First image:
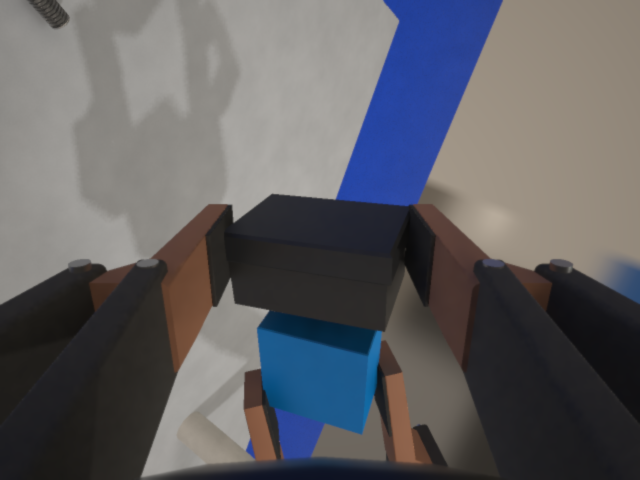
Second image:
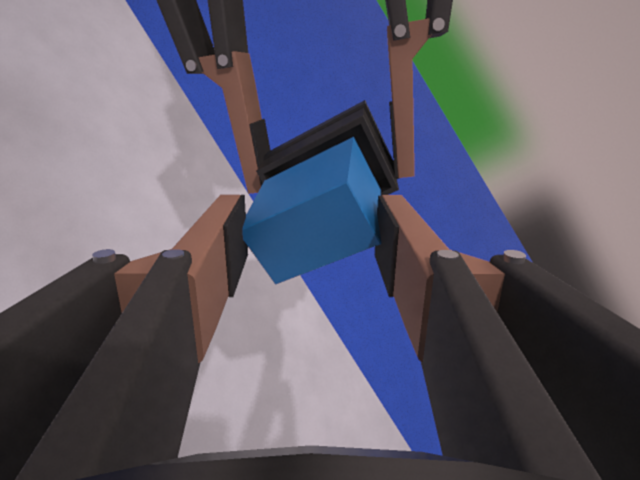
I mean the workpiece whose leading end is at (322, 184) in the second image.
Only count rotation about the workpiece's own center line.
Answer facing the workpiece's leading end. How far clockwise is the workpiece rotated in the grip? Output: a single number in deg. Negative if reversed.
30

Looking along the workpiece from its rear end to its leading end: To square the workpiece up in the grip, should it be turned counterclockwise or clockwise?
clockwise

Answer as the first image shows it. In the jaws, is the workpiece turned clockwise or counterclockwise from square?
clockwise
